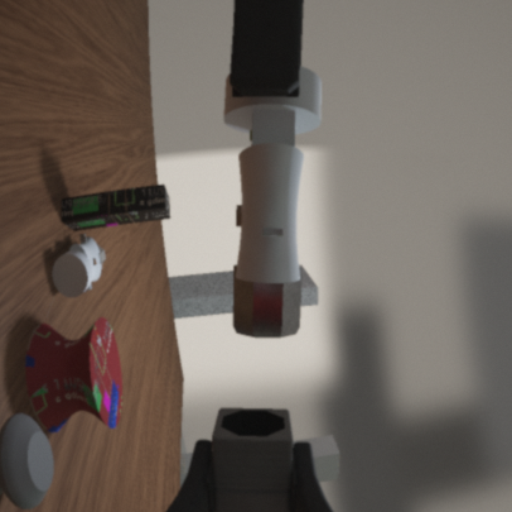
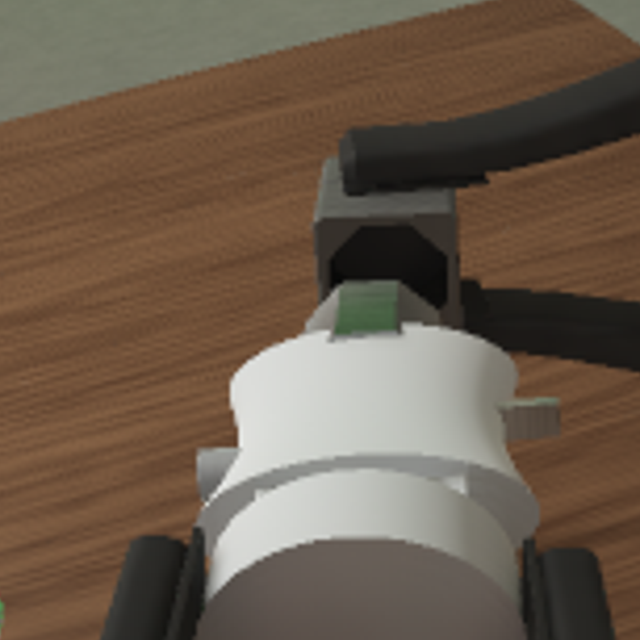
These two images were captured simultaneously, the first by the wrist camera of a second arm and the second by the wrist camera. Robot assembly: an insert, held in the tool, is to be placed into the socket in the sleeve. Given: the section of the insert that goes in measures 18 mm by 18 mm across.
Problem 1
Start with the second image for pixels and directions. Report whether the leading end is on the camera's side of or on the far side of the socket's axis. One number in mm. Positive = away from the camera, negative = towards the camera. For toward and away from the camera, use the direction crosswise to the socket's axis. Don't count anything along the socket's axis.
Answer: -3.0

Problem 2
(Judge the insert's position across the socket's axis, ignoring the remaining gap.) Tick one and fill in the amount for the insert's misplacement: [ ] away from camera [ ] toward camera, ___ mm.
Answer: Toward camera, 3.0 mm
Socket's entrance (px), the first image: (253, 422)
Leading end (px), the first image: (265, 331)
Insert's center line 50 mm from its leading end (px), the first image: (271, 149)
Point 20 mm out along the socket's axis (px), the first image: (254, 356)
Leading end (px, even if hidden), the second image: (375, 336)
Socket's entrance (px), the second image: (388, 280)
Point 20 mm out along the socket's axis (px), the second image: (386, 335)
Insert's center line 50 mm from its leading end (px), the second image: (365, 539)
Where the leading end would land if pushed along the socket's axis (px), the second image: (379, 262)
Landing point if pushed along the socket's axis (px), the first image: (263, 420)

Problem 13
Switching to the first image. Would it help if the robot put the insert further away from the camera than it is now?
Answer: No

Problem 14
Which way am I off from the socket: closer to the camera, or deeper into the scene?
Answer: Deeper into the scene.
